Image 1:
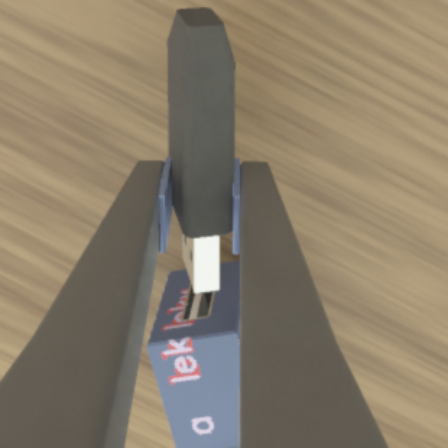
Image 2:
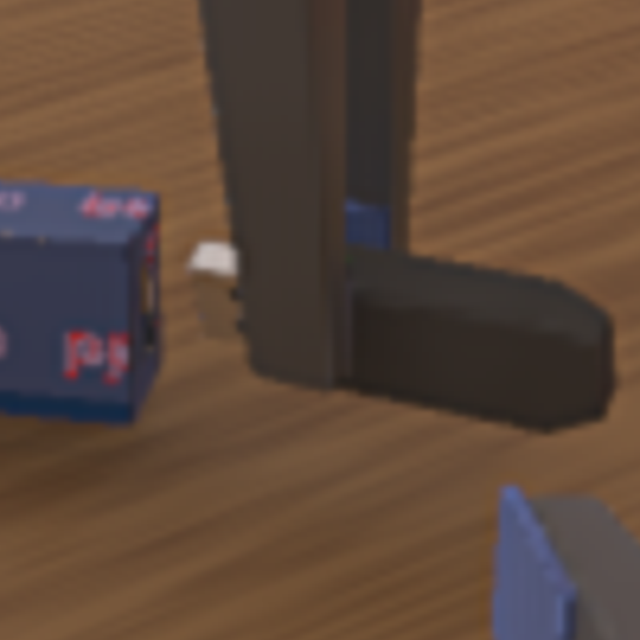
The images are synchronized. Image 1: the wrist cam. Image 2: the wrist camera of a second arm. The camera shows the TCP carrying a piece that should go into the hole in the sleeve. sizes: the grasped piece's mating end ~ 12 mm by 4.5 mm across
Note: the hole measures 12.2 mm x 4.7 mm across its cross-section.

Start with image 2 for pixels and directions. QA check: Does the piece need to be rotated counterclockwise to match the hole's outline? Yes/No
No
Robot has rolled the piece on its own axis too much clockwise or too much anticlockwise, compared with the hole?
anticlockwise
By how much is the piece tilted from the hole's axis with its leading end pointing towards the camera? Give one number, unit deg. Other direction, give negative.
-12
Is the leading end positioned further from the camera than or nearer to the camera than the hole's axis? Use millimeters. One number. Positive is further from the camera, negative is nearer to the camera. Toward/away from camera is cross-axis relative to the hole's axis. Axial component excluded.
-4.1
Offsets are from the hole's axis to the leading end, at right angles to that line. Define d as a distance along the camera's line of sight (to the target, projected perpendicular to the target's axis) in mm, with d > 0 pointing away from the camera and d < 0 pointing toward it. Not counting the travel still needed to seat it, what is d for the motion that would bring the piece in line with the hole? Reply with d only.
4.1
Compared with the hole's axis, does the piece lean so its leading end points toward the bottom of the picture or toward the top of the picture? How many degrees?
up, 6°
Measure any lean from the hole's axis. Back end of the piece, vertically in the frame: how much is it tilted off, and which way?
6°, down
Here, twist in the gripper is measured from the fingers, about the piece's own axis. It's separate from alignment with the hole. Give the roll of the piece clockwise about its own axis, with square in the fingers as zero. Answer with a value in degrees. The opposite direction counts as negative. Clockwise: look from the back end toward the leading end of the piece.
-14
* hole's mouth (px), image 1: [199, 298]
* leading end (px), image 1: [200, 274]
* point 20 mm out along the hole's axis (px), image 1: [174, 203]
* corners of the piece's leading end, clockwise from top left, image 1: [182, 258], [205, 255], [219, 290], [194, 294]
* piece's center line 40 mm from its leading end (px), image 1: [199, 64]
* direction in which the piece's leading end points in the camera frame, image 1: [-0.01, 0.97, 0.24]
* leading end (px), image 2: [202, 289]
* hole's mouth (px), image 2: [147, 307]
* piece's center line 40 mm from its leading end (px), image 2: [530, 353]
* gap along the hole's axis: 7.5 mm
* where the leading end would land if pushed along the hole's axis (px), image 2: [141, 284]
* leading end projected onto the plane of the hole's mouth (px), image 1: [210, 309]
